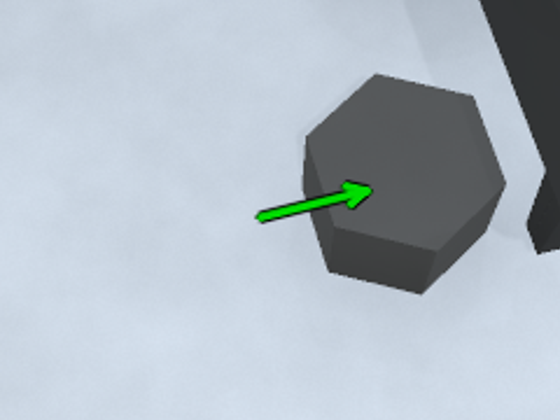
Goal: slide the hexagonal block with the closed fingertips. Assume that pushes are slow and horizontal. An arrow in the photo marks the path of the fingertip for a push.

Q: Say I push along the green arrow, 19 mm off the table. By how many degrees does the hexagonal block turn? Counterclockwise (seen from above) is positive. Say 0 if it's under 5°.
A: 0
